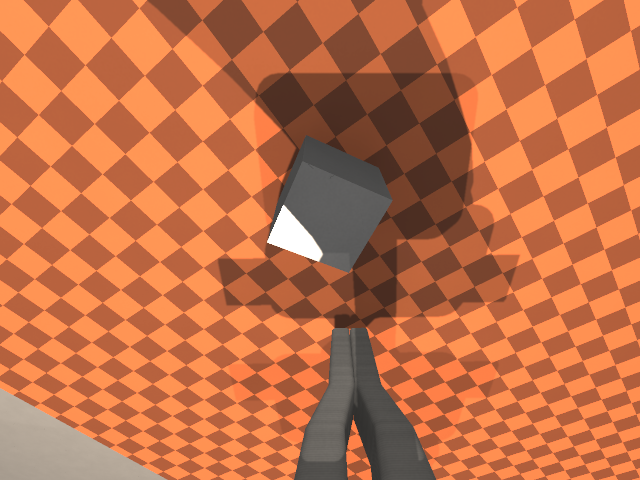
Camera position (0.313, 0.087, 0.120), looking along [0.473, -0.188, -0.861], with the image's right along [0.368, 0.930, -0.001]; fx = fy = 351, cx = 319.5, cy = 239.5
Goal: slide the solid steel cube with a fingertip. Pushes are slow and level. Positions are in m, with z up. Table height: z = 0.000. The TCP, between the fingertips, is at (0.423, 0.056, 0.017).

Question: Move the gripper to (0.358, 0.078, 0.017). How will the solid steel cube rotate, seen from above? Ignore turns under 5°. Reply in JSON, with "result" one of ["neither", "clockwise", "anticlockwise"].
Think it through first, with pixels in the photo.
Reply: The push goes from (349, 347) to (347, 197).
In the photo, it goes mostly up.
The center of mass is at (326, 202).
The push's line passes right of the center of mass.
Pushing up, right of the center of mass, turns it counterclockwise.
Answer: {"result": "anticlockwise"}

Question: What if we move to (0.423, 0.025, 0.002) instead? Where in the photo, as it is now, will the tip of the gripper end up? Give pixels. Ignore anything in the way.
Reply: (285, 340)
